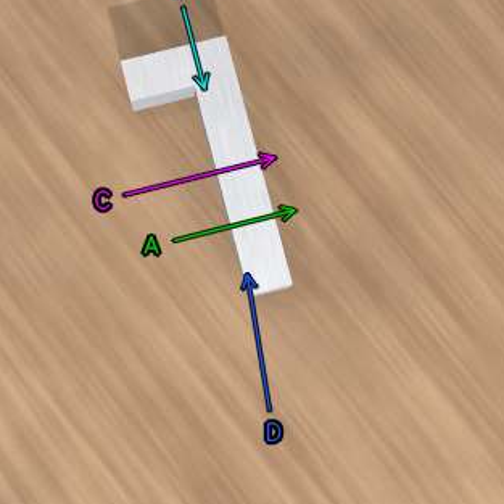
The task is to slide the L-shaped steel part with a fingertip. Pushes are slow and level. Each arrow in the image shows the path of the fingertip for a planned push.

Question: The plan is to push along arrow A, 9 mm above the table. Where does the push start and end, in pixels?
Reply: From (173, 240) to (294, 210)

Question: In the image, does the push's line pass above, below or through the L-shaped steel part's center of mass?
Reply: Below it

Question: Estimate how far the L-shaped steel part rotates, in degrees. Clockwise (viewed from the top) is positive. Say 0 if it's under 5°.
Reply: -32
